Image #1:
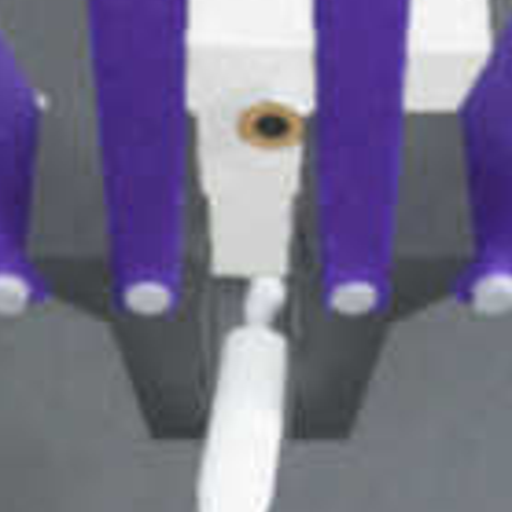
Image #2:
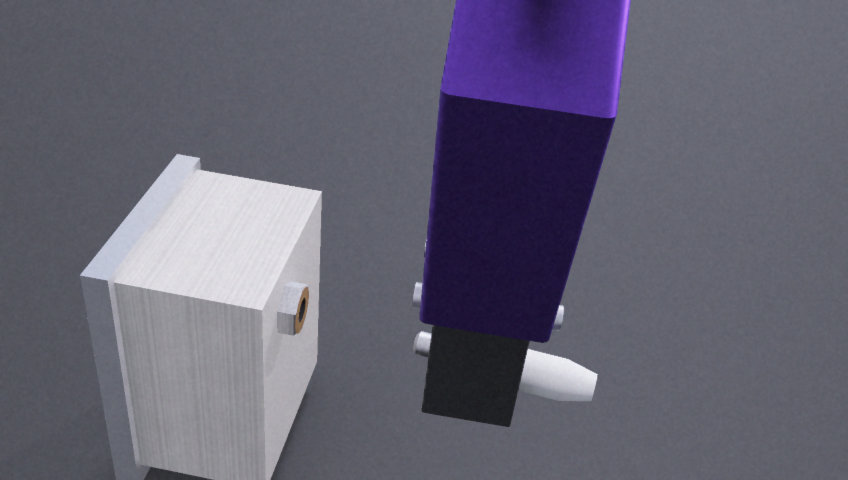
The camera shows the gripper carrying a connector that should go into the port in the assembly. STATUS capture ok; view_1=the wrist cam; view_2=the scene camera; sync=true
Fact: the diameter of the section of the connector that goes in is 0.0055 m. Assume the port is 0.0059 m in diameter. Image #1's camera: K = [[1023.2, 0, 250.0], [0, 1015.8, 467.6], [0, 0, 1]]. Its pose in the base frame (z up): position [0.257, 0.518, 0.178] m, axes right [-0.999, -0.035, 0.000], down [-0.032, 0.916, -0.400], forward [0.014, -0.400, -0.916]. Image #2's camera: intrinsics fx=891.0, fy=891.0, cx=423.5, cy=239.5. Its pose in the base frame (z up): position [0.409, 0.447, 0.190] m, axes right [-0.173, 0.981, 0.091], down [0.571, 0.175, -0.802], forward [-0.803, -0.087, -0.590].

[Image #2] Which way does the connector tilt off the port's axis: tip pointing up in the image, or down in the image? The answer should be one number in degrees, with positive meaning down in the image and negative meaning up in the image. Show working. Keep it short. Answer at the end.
Tip at [415, 341]
30 mm back along its center line: [543, 374]
If it were straight, that would be at [544, 366]
The difference has a component of 8.6 px down in the image
At about 4.45 px/mm, that's 8.6 / 4.45 = 1.9 mm
Its back end leans asin(1.9 / 30) = 4° that way, so its tip points up in the image
So: -4

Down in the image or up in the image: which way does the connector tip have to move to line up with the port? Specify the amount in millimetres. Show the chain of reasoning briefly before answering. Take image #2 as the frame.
Tip at [415, 341], port at [302, 310]
Gap along the axis ≈ 27.0 mm
Pushed straight in, it lands at [302, 320]
Its miss has a component of 10.3 px down in the image
Scale that way ≈ 4.33 px/mm
Offset = 10.3 / 4.33 = 2.4 mm
So: Up, 2.4 mm

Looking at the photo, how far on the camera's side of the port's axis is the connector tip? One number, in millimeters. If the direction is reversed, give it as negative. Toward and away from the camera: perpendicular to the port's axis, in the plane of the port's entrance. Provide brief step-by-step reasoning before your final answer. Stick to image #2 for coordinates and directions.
Image #2: tip at [415, 341], port at [302, 310]
Image #1: tip at [267, 283], port at [271, 126]
Let g be the gap along the axis, d the offset away from image #2's camera, and s the offset downward in image #2
s ≈ 2.4 mm
In image #2 it looks 26.9 mm out along the axis: 0.98 g + 0.2 d = 26.9
In image #1 it looks 0.2 mm across the axis (right is positive): 0.74 d - 0.67 s = 0.2
Solving: g = 27.0 mm, d = 2.4 mm
So: -2.4

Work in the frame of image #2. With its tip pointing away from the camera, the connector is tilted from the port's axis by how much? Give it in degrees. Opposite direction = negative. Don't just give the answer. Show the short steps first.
If it were straight, the connector would be seen about 86° from end-on
It's seen about 81° from end-on
Its back end leans 86 - 81 = 5° closer to the camera, so its tip points farther from the camera
So: 5

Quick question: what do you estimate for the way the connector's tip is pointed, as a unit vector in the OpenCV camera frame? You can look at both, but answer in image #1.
[0.14, -0.90, 0.40]

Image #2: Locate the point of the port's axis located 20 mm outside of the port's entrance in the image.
[386, 325]

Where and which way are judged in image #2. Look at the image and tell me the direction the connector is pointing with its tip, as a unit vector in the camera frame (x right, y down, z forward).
[-0.96, -0.23, 0.17]

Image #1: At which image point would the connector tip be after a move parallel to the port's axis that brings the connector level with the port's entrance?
[272, 141]
